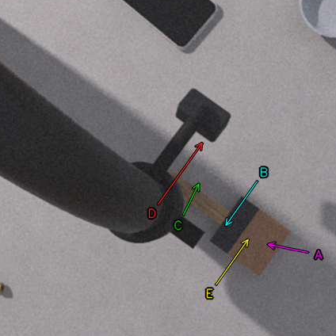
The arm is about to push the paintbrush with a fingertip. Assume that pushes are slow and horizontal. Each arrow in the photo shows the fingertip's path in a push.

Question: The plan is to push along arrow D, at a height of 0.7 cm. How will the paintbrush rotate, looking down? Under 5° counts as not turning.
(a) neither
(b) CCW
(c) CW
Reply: c

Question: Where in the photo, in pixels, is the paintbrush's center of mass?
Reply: (229, 221)

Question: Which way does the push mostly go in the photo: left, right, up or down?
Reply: up

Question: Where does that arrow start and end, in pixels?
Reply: From (158, 204) to (202, 143)
